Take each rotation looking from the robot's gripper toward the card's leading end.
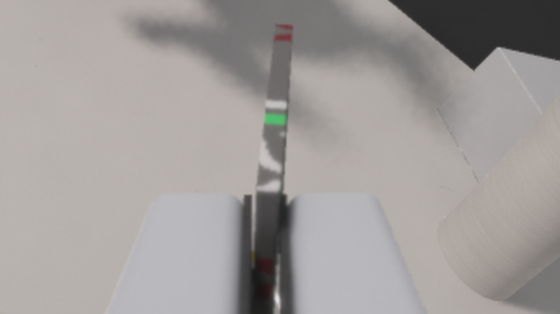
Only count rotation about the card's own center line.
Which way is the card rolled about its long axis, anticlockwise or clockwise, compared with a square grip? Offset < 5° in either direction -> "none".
none
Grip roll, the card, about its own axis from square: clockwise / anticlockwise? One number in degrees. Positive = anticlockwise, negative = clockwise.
-3
